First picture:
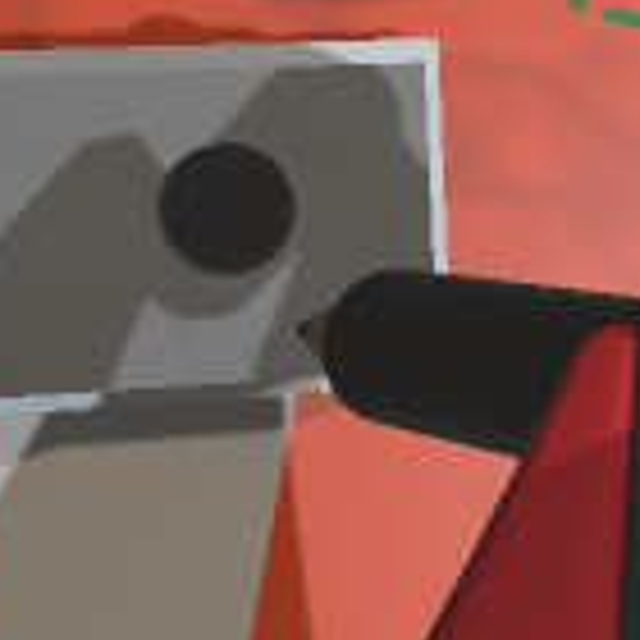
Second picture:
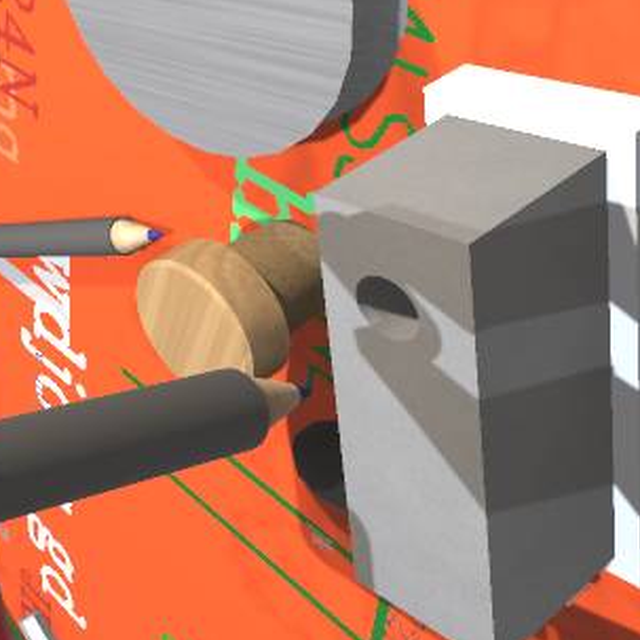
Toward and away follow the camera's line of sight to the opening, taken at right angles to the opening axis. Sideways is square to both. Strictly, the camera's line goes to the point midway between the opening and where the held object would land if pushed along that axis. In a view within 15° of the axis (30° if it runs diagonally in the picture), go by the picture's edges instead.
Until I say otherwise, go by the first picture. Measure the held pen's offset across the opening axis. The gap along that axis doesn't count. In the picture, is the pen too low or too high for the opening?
It's too low in the picture.
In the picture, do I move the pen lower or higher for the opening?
Move it higher in the picture.
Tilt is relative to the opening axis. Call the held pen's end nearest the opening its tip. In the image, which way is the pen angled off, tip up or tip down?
Tip up
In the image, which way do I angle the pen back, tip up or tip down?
Tip down
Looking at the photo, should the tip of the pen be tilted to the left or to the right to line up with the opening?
To the right.
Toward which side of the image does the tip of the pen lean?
Left
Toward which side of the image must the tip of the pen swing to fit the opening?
Right
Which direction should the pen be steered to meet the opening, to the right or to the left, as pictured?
It should be steered to the left.
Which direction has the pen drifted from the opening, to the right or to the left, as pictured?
It has drifted to the right.
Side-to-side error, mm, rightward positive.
5 mm
